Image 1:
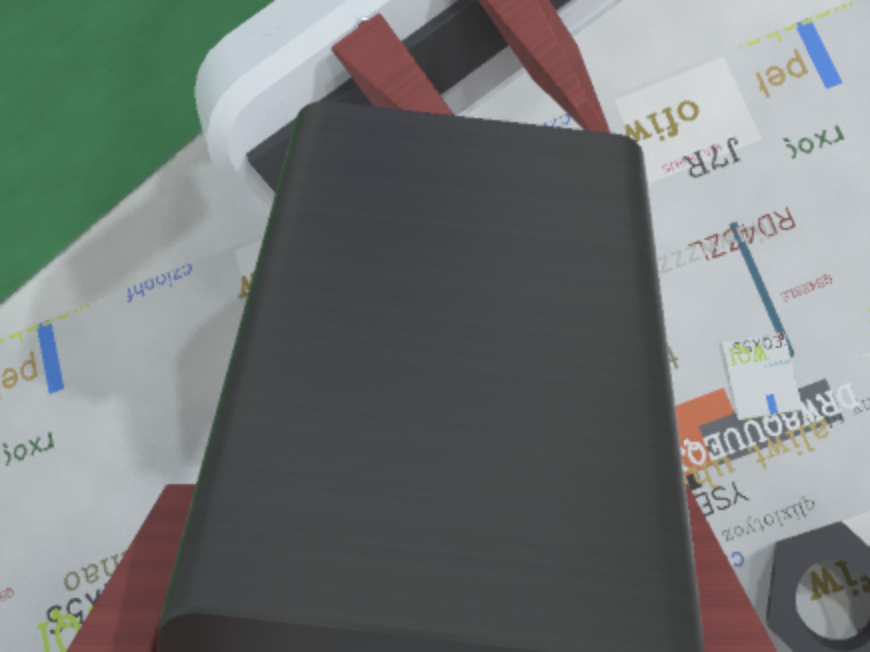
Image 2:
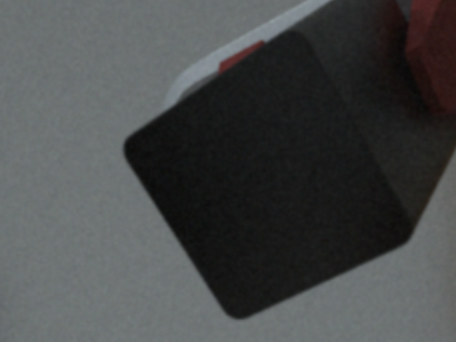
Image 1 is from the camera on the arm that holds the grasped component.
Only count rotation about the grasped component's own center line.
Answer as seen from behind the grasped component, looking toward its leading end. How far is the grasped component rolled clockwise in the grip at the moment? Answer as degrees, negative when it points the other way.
6

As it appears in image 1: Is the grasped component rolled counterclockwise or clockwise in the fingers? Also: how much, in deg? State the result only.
6° clockwise

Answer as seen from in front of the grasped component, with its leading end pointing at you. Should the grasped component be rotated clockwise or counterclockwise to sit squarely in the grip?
Clockwise
